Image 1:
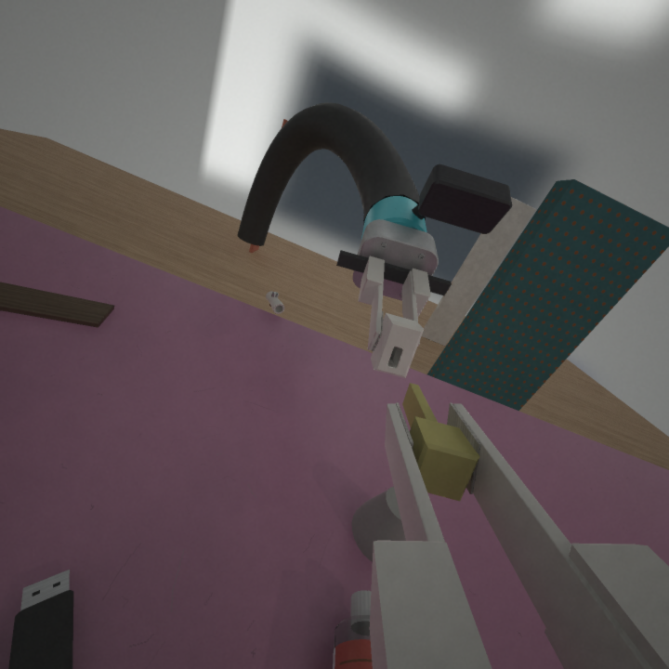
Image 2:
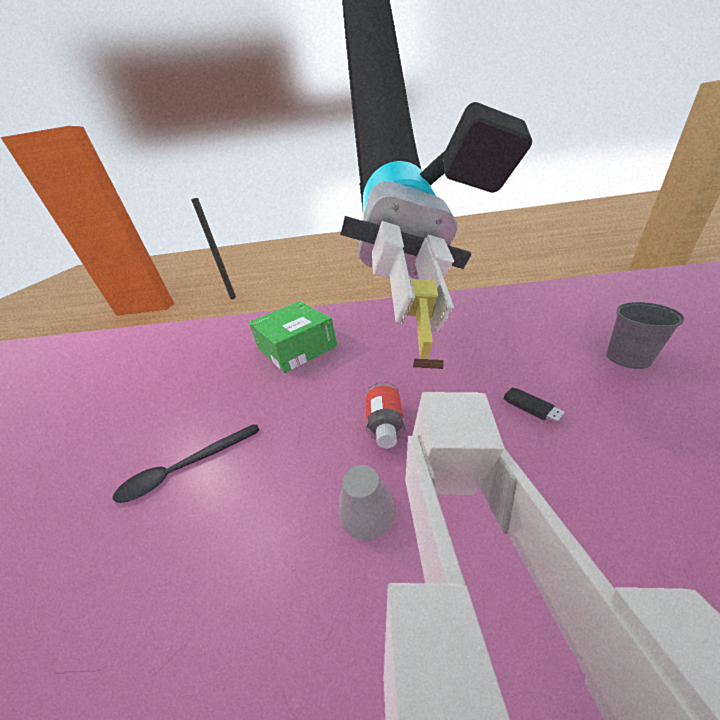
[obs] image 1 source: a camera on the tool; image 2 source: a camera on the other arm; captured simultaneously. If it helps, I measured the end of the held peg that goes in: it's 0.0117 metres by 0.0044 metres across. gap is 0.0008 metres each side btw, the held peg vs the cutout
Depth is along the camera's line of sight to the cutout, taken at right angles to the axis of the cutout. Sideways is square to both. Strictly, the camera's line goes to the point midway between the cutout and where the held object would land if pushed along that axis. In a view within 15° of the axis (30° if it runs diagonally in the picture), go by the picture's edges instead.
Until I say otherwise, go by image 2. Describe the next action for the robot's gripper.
Tilt the held peg's tail end 3 deg left, pivoting on its tip. Move the held peg 1.9 mm toward the camera. Then guide it straight in.
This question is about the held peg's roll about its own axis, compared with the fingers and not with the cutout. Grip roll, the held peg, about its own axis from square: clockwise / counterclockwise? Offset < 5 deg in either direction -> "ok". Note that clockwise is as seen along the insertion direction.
Clockwise
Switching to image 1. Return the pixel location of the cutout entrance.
(395, 357)
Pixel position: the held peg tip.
(410, 394)
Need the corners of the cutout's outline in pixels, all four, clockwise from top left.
(394, 346), (403, 349), (396, 368), (387, 366)
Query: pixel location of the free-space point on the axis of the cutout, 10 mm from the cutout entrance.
(398, 363)
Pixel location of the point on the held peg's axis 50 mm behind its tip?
(441, 468)
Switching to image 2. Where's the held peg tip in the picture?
(426, 350)
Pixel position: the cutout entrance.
(442, 424)
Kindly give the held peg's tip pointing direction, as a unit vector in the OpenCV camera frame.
[-0.07, 0.73, -0.68]
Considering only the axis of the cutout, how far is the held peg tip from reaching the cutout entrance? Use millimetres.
44.4 mm
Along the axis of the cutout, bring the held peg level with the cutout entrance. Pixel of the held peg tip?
(441, 427)
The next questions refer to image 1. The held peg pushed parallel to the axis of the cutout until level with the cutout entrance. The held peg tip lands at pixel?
(394, 360)
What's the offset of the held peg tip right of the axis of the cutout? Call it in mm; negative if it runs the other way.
-1.4
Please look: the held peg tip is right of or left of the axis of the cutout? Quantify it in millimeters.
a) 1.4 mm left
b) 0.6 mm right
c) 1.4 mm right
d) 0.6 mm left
a
